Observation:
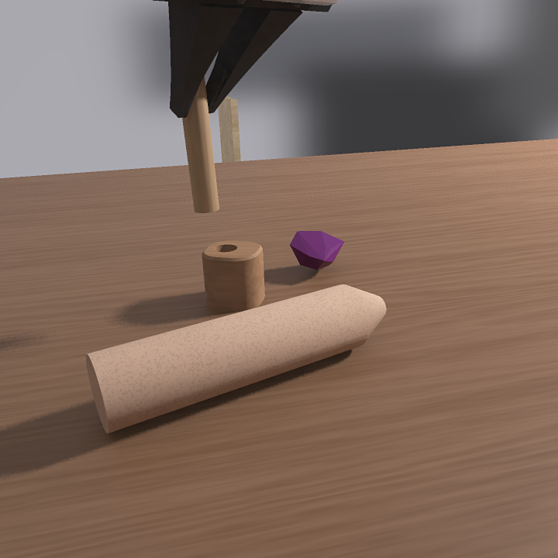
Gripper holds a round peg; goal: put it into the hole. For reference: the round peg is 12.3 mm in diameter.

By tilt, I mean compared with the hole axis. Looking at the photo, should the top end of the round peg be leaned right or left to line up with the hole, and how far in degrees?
Right, 2°
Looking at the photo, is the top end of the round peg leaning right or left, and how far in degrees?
Left, 2°
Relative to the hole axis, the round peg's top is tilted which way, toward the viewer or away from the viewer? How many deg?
Away, 1 degree
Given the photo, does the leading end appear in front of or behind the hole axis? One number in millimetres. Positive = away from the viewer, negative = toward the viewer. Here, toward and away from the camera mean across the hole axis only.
-14.4
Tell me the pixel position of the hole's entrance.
[225, 248]
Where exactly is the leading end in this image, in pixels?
[206, 209]
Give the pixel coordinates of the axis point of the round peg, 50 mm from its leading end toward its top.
[193, 102]
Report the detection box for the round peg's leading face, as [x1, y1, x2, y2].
[194, 206, 219, 213]
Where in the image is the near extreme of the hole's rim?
[226, 252]
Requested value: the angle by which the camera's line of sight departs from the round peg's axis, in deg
77 degrees
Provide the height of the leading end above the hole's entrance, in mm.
25.3 mm
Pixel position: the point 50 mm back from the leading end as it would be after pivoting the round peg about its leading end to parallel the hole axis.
[197, 102]
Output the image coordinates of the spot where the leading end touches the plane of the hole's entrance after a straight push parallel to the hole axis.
[211, 258]
